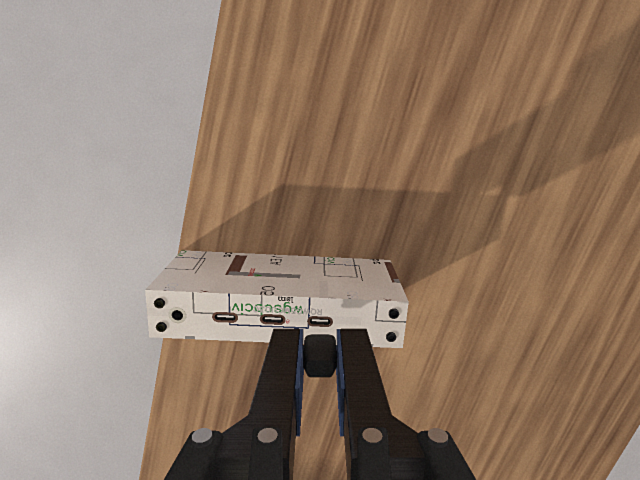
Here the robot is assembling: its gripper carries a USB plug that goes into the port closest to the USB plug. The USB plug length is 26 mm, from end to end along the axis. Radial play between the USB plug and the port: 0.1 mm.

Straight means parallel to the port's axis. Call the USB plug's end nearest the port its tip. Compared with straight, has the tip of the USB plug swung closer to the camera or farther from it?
farther
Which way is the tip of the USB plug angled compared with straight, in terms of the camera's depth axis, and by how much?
Away from the camera, 9°
